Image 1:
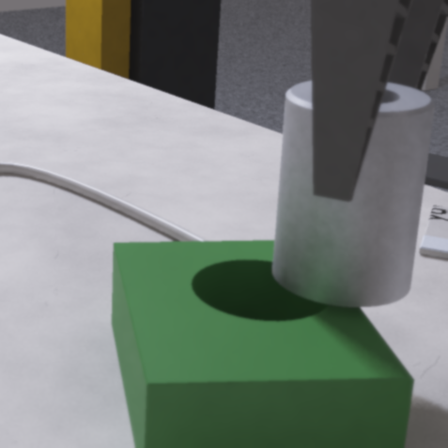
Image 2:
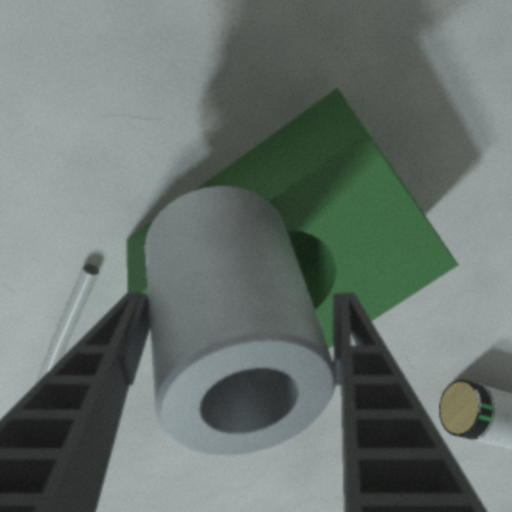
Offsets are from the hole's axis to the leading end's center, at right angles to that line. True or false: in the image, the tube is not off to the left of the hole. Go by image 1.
True

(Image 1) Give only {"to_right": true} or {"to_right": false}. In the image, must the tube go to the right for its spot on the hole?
{"to_right": false}

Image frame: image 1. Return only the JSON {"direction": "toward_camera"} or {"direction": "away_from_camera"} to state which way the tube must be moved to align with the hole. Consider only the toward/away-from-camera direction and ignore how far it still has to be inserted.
{"direction": "toward_camera"}

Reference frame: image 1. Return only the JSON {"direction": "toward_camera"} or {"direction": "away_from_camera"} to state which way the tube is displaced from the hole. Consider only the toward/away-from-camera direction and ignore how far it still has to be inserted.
{"direction": "away_from_camera"}
